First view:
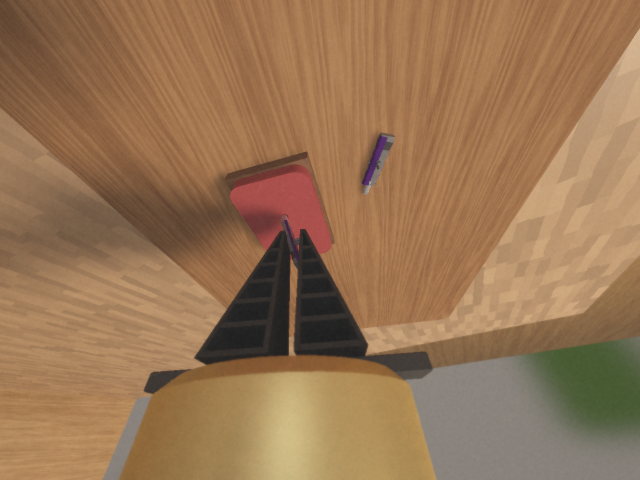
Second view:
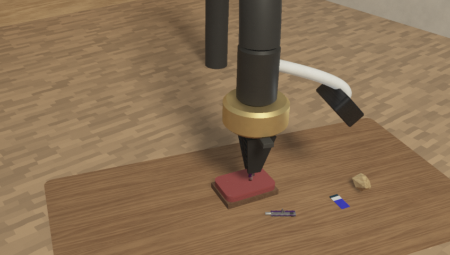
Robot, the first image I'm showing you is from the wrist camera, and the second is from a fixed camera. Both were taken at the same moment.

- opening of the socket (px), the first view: (284,217)
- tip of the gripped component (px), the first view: (283,217)
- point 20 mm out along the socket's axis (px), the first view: (282,240)
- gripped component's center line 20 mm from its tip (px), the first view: (291,241)
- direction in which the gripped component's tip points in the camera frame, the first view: [-0.31, -0.74, 0.60]
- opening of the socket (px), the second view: (250,179)
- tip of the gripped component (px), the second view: (251,178)
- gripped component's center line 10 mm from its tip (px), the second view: (251,173)
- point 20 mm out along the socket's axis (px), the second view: (250,167)
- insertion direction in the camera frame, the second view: [-0.02, 0.86, 0.50]
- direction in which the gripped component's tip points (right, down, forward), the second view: [-0.01, 0.69, 0.72]
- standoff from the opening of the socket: 2 mm
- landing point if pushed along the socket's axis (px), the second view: (250,179)
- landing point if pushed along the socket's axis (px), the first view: (284,215)

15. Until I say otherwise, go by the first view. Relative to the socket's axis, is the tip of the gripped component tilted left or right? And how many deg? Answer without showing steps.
15.9° left

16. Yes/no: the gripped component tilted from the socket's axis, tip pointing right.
no

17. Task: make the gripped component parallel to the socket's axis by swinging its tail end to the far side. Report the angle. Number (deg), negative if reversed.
-0.6

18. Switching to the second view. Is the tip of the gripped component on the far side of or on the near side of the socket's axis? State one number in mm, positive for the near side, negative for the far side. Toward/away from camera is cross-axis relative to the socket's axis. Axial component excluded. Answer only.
-1

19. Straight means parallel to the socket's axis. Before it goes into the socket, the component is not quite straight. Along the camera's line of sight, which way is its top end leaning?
Toward the camera

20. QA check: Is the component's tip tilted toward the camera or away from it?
The tip is tilted 15.9° away from the camera.
